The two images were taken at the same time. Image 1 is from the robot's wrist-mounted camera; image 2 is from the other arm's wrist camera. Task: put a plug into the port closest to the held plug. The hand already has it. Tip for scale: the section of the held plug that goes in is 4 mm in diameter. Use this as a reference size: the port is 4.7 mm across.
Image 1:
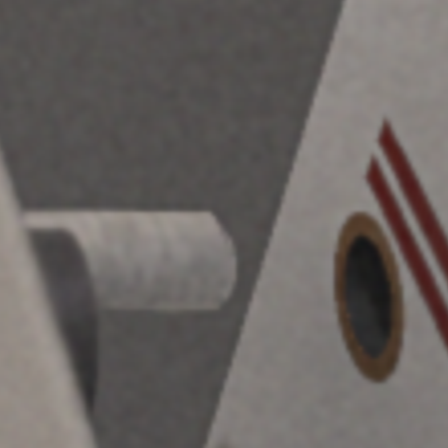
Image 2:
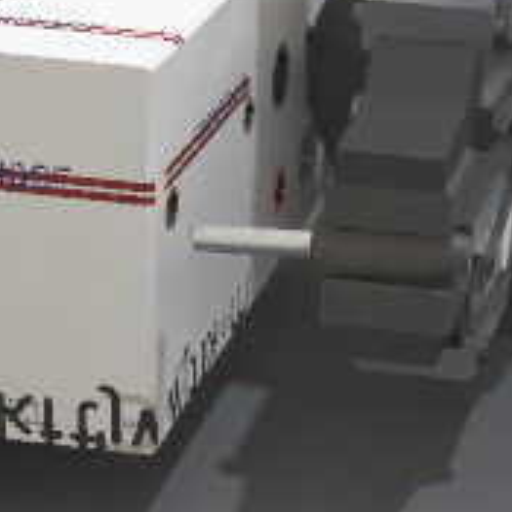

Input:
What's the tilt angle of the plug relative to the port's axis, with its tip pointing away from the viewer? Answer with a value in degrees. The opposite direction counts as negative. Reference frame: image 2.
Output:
-2
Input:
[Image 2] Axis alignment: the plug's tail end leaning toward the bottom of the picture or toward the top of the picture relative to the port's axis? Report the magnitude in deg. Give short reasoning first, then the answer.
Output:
Tip at [192, 237]
30 mm back along its center line: [399, 250]
If it were straight, that would be at [398, 259]
The difference has a component of 8.9 px toward the top of the picture
At about 6.99 px/mm, that's 8.9 / 6.99 = 1.3 mm
Its tail end leans asin(1.3 / 30) = 2° that way, so its tip points toward the bottom of the picture
=> up, 2°
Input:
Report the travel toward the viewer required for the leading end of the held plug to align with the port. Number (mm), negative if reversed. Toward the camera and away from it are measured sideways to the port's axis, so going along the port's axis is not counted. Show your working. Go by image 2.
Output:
Image 2: tip at [192, 237], port at [172, 207]
Image 1: tip at [222, 260], port at [368, 295]
Let g be the gap along the axis, d the offset away from image 2's camera, and s the offset downward in image 2
s ≈ 4.0 mm
In image 2 it looks 3.2 mm out along the axis: 0.96 g + 0.27 d = 3.2
In image 1 it looks -1.3 mm across the axis (down is positive): 0.95 d + 0.32 s = -1.3
Solving: g = 4.1 mm, d = -2.7 mm
=> -2.7
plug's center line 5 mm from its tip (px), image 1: [107, 260]
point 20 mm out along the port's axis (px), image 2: [307, 221]
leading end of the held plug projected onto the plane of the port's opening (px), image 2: [163, 234]
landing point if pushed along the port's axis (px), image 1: [318, 263]
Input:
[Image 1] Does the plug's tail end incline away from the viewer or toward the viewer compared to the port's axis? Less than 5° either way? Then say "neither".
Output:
neither
